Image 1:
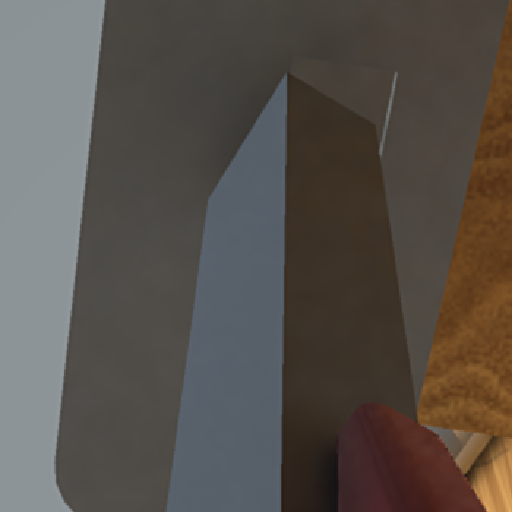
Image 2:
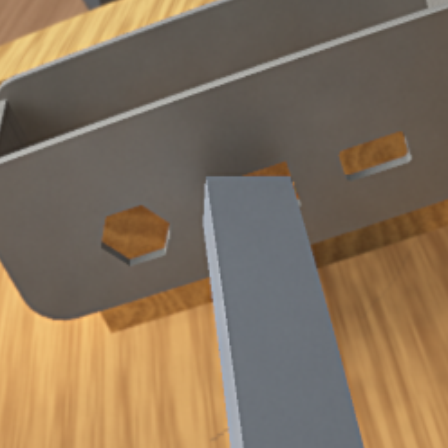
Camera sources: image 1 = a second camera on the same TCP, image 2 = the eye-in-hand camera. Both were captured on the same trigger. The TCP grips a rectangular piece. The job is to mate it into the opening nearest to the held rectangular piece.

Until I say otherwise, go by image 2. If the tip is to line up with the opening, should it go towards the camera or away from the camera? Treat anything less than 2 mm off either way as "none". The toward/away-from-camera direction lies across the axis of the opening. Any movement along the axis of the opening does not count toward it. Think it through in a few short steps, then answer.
Image 2: tip at [246, 199], opening at [254, 196]
Image 1: tip at [291, 161], opening at [332, 138]
Let g be the gap along the axis, d the offset away from image 2's camera, and s the offset to the right in image 2
s ≈ -1.6 mm
In image 2 it looks 0.1 mm out along the axis: 0.55 g + 0.84 d + 0.01 s = 0.1
In image 1 it looks -4.1 mm across the axis (right is positive): 0.93 d + 0.36 s = -4.1
Solving: g = 6.0 mm, d = -3.8 mm
So: away
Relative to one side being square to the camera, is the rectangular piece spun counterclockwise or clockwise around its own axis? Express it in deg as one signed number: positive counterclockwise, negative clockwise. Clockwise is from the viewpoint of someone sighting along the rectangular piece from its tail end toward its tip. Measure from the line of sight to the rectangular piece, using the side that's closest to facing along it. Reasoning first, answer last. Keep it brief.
Across its tip, its midline runs from [204, 199] to [287, 199]
Square to the camera, that would run from [205, 207] to [287, 190]
So it's rolled about 14° clockwise
So: -14
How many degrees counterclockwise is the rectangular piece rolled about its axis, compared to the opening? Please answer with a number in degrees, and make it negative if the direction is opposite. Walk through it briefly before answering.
Across its tip, its midline runs from [204, 199] to [287, 199]
Matched to the opening, that would run from [206, 212] to [285, 186]
So it's rolled about 22° clockwise
So: -22
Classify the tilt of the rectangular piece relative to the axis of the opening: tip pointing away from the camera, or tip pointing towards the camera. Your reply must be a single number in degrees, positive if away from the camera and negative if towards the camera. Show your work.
If it were straight, the rectangular piece would be seen about 33° from end-on
It's seen about 33° from end-on
Its tail end leans 33 - 33 = 0°
So: 0
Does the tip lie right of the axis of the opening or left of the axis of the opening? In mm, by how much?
left, 1.6 mm
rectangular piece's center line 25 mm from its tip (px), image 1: [290, 259]
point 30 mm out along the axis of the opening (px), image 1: [339, 250]
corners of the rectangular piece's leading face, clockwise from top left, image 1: [287, 70], [375, 123], [294, 247], [208, 198]
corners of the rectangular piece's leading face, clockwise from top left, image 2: [205, 175], [290, 175], [284, 222], [202, 222]
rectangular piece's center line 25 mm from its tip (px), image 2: [263, 286]
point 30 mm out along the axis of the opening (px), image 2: [276, 299]
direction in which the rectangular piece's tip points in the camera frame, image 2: [0.00, -0.56, 0.83]
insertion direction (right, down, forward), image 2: [0.00, -0.56, 0.83]
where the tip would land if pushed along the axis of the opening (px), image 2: [242, 181]
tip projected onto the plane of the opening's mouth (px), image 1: [291, 141]
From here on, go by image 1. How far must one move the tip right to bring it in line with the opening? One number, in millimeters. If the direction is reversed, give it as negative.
+4.1
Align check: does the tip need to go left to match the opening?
no
